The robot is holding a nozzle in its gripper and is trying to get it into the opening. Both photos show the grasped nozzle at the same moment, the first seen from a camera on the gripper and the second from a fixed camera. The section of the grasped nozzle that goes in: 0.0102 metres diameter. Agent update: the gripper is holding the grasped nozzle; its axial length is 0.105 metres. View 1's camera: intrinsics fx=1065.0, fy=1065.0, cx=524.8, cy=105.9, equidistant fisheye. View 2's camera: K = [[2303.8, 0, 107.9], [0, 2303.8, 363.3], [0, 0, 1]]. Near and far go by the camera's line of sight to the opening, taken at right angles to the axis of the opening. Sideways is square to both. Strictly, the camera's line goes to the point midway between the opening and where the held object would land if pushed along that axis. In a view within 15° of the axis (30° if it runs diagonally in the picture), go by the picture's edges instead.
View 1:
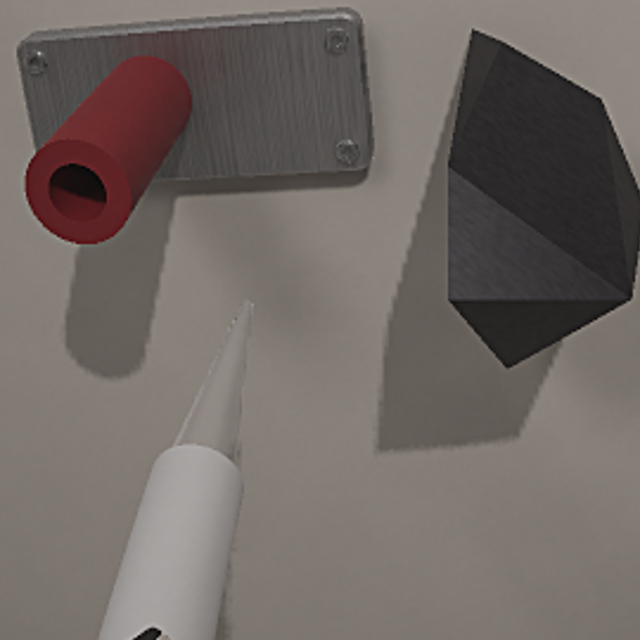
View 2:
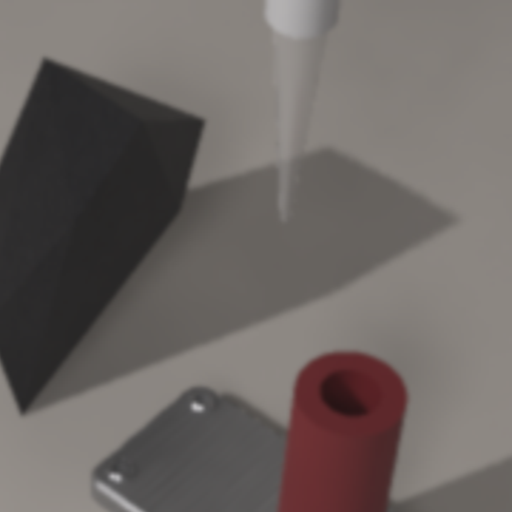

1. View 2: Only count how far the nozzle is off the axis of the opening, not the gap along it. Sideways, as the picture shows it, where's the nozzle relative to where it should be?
Too far left
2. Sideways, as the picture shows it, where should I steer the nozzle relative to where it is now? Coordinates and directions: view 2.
Further right
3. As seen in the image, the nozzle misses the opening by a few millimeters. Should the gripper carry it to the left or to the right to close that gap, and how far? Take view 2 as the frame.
To the right, 17.0 mm
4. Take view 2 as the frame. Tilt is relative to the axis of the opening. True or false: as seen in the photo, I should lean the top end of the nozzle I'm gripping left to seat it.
False
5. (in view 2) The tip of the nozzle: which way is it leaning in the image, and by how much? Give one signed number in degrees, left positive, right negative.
-2°
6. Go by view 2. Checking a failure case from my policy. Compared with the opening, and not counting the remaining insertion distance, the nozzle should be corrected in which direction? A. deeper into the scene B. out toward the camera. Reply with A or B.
B
